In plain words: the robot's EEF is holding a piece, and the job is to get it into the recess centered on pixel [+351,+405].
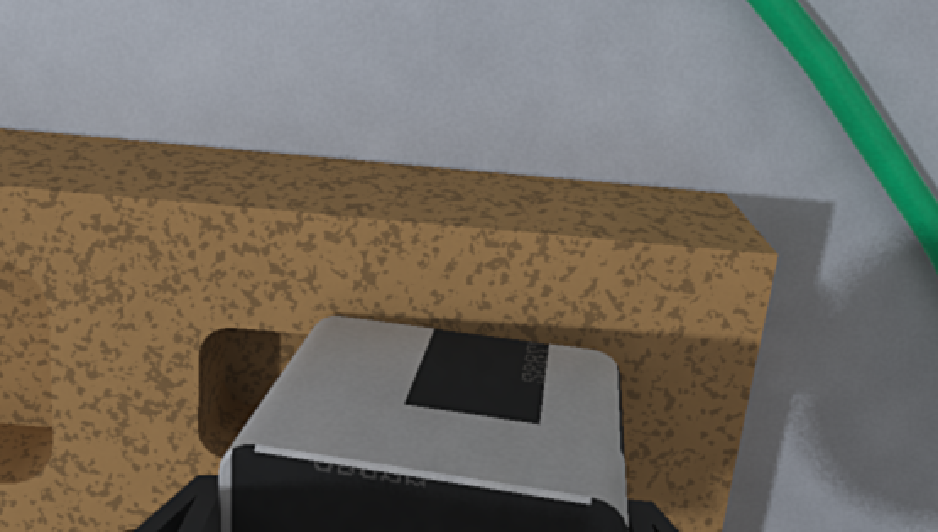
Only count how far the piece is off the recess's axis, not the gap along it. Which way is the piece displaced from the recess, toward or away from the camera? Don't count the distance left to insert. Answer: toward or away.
toward
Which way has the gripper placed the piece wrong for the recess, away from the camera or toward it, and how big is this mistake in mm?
Toward the camera, 6 mm.
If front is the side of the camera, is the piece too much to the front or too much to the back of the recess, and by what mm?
Too much to the front, 6 mm.
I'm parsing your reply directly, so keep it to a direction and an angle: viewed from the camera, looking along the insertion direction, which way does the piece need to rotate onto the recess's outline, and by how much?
clockwise 2°
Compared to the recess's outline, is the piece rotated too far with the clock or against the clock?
against
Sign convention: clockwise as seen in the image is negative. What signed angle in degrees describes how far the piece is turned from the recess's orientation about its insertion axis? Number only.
2
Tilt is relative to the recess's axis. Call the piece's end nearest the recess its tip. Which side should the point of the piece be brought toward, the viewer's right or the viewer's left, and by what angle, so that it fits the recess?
The viewer's left, 9°
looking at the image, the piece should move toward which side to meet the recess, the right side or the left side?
the left side
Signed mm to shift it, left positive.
18 mm
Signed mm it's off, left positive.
-18 mm
